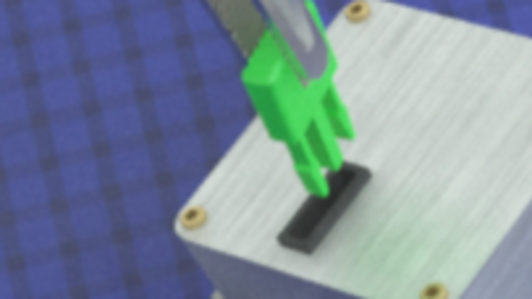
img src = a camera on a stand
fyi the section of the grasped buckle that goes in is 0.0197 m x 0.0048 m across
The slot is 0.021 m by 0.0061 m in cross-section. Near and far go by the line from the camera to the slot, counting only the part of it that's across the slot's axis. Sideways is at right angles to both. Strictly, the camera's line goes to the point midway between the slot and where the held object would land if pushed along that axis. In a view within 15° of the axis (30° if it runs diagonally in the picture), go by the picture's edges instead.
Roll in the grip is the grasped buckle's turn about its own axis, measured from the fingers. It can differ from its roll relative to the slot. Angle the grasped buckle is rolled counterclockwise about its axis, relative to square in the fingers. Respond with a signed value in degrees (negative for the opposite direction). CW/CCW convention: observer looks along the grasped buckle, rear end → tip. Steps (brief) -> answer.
Across its tip, its midline runs from x=322, y=161 to x=341, y=165
Square in the fingers, that would run from x=322, y=161 to x=341, y=165
So it's rolled about 0°
Answer: 0

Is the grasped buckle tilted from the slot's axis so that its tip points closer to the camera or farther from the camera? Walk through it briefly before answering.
If it were straight, the grasped buckle would be seen about 50° from end-on
It's seen about 40° from end-on
Its rear end leans 50 - 40 = 10° closer to the camera, so its tip points farther from the camera
Answer: farther

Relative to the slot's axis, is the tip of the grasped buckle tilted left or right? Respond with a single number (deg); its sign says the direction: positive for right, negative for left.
-5

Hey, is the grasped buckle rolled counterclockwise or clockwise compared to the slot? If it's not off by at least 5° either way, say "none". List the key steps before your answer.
Across its tip, its midline runs from x=322, y=161 to x=341, y=165
Matched to the slot, that would run from x=323, y=159 to x=340, y=167
So it's rolled about 12° counterclockwise
Answer: counterclockwise

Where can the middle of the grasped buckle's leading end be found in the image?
x=331, y=163

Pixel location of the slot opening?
x=322, y=203

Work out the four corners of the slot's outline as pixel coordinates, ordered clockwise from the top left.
x=338, y=166, x=358, y=172, x=305, y=240, x=286, y=234

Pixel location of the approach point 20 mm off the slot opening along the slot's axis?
x=285, y=145

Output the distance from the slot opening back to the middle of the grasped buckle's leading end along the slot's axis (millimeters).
8.9 mm

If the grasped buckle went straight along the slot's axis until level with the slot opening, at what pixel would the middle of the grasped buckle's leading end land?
x=347, y=188

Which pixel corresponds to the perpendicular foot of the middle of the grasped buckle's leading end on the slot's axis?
x=306, y=178

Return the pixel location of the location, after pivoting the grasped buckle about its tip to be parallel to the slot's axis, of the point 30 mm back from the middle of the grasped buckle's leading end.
x=275, y=72
